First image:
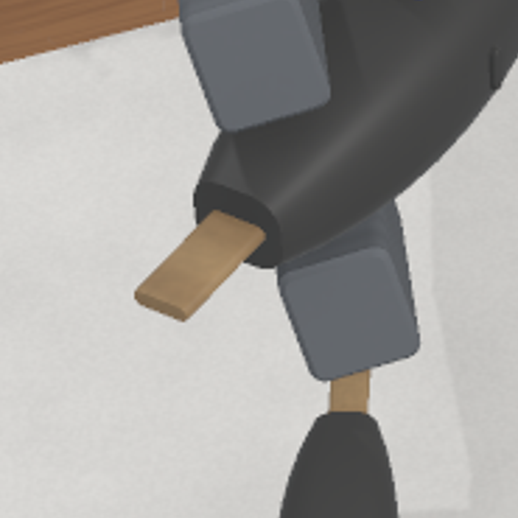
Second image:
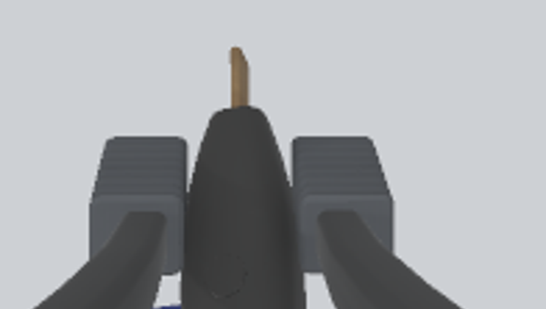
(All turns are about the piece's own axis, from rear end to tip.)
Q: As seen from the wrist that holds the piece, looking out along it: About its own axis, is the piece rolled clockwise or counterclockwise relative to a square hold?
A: counterclockwise
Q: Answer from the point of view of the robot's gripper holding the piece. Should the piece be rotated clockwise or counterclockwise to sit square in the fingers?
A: clockwise
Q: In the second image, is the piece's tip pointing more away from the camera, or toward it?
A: away
